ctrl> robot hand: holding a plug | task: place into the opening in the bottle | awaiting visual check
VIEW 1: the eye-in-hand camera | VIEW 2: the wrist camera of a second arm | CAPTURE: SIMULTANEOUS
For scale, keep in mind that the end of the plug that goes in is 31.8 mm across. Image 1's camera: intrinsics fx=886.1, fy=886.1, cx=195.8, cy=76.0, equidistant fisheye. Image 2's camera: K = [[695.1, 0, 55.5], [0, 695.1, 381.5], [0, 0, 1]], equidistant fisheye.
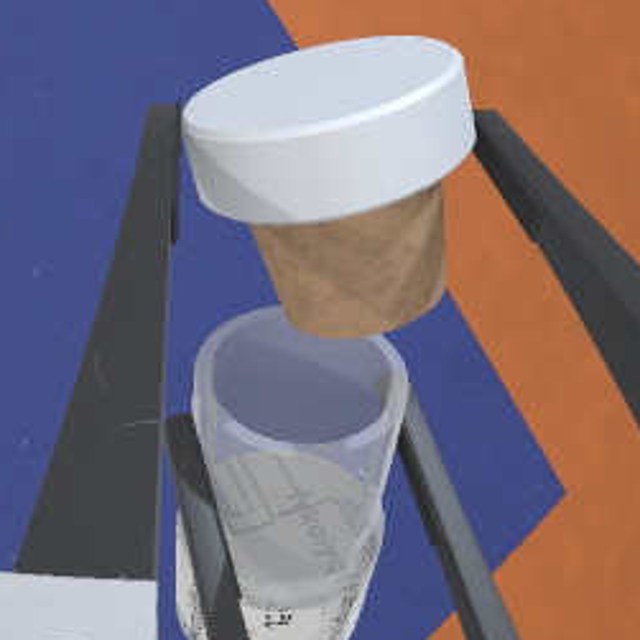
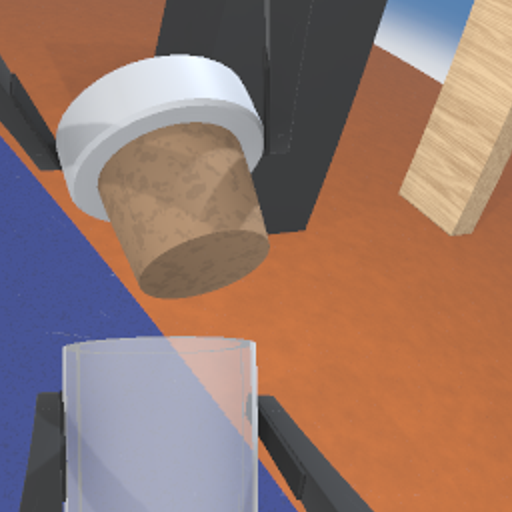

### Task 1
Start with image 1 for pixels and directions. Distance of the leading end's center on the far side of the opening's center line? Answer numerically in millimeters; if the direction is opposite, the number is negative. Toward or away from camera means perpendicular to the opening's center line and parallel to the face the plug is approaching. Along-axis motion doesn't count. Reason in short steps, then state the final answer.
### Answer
Image 1: leading end at (364, 292), opening at (302, 374)
Image 2: leading end at (205, 266), opening at (159, 346)
Let g be the gap along the axis, d the offset away from image 1's camera, and s the offset to the right in image 1
s ≈ 8.4 mm
In image 1 it looks 14.9 mm out along the axis: 0.71 g + 0.7 d - 0.03 s = 14.9
In image 2 it looks 15.7 mm out along the axis: 1.0 g - 0.08 d + 0.03 s = 15.7
Solving: g = 15.9 mm, d = 5.5 mm
Answer: 5.5

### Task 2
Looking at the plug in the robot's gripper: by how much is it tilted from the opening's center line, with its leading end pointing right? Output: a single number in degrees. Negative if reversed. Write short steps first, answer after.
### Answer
Leading end at (364, 292)
30 mm back along its center line: (328, 127)
If it were straight, that would be at (388, 137)
The difference has a component of 60.9 px left
At about 6.54 px/mm, that's 60.9 / 6.54 = 9.3 mm
Its back end leans asin(9.3 / 30) = 18° that way, so its leading end points right
Answer: 18

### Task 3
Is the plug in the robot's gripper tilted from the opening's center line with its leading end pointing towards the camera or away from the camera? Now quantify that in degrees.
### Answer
8° towards
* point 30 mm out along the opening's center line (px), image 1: (319, 237)
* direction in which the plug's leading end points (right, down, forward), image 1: [0.25, 0.94, 0.23]
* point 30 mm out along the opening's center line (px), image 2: (153, 198)
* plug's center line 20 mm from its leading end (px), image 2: (176, 185)
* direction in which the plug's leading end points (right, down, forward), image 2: [0.22, 0.93, -0.31]
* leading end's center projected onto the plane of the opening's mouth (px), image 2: (208, 346)
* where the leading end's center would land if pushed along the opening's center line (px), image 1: (352, 360)
